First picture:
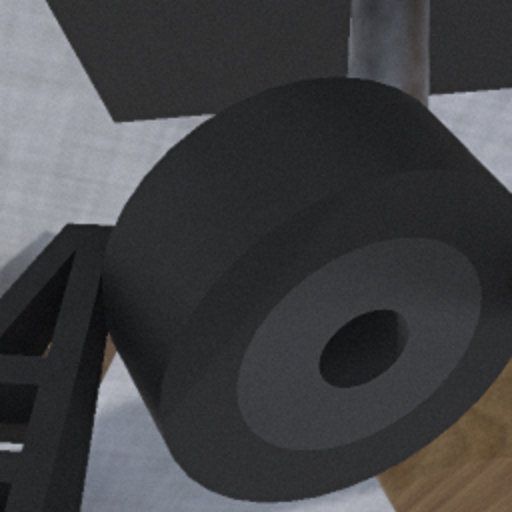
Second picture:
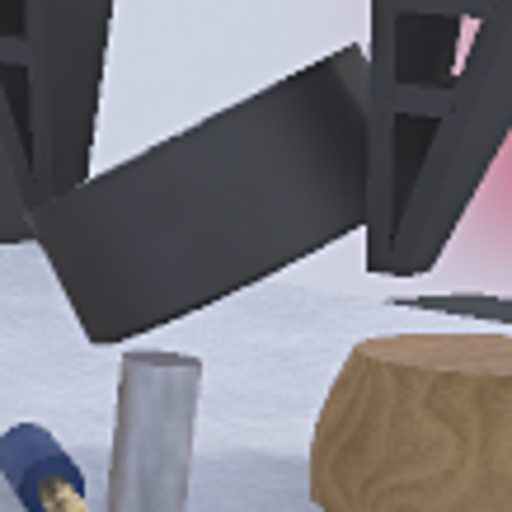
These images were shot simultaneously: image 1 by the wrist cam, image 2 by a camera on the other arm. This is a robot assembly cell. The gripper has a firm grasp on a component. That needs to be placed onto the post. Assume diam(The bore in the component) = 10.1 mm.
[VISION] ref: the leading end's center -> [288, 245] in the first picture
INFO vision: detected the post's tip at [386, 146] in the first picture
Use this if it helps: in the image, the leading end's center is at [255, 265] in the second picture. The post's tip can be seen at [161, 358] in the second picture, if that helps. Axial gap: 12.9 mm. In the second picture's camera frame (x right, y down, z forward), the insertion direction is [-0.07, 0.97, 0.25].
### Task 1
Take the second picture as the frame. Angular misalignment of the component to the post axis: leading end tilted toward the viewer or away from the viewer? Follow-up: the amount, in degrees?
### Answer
toward, 3 degrees
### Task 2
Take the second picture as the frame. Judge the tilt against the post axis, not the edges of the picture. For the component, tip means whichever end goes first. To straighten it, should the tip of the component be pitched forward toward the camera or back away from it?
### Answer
The tip should be pitched back away from the camera.
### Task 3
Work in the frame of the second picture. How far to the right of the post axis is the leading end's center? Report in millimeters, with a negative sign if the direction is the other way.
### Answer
9.7
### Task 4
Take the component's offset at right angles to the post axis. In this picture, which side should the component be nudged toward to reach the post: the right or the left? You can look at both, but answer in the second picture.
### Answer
It should be nudged toward the left.
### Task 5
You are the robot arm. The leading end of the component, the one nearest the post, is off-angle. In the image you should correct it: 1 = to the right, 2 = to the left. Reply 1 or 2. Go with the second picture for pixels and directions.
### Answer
2
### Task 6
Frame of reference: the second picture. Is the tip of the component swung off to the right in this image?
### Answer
Yes.
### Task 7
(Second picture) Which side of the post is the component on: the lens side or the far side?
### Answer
the lens side
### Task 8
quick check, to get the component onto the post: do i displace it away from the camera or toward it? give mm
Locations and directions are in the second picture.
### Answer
away from the camera, 4.0 mm
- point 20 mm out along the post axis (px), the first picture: [382, 296]
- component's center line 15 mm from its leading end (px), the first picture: [352, 331]
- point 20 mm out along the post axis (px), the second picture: [180, 193]
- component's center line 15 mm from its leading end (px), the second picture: [198, 150]
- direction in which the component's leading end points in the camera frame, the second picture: [0.46, 0.88, 0.08]
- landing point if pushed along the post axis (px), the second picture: [242, 373]
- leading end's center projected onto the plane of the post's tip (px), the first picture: [296, 151]
